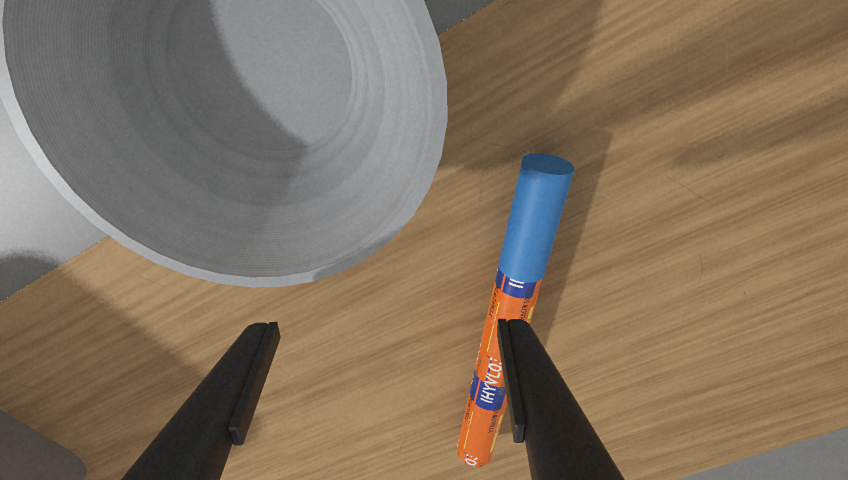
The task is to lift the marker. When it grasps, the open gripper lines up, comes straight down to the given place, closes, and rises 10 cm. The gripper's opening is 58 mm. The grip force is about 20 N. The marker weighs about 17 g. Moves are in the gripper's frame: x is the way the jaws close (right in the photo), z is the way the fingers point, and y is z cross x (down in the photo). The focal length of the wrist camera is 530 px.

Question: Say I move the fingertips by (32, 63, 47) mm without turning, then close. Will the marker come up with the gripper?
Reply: Yes

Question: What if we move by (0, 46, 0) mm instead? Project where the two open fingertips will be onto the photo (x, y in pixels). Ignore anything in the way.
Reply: (304, 441) and (490, 439)
